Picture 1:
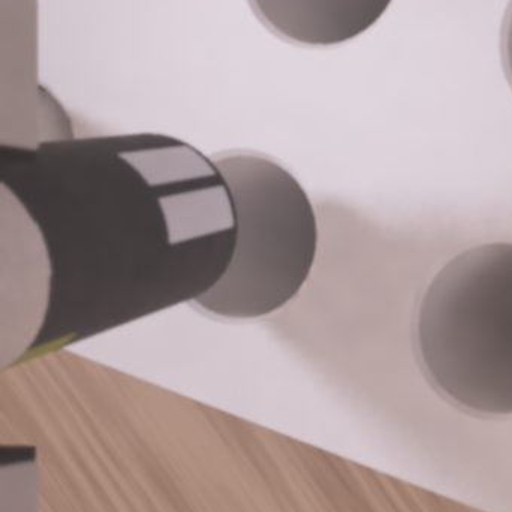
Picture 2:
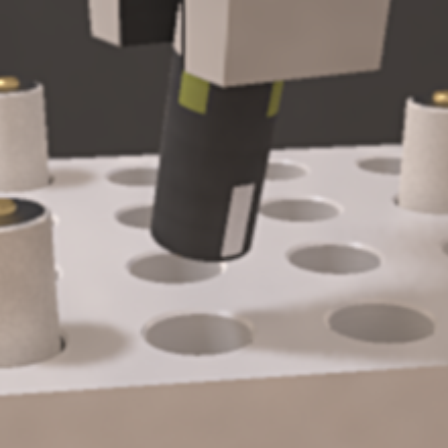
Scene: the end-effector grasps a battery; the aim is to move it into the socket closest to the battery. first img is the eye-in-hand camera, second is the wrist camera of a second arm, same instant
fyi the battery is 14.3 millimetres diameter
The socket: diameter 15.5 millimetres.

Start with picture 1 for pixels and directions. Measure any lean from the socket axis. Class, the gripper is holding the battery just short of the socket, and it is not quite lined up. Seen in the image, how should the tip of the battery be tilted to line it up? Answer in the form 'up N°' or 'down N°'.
down 11°

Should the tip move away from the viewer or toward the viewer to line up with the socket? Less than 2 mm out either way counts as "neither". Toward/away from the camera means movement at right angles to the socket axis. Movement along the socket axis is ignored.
neither

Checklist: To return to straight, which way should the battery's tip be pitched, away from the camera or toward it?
The tip should be pitched 5° toward the camera.

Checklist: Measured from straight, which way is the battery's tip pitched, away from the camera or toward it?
The tip is pitched 5° away from the camera.
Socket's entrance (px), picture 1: (237, 236)
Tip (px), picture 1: (158, 219)
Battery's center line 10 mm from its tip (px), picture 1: (87, 235)
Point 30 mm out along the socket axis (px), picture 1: (6, 211)
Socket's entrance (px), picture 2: (199, 330)
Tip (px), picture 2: (200, 239)
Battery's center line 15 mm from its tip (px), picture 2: (217, 135)
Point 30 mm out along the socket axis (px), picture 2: (198, 118)
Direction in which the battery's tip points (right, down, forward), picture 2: [-0.14, 0.78, 0.61]
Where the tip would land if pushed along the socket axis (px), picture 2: (200, 328)
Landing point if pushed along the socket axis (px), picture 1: (243, 229)
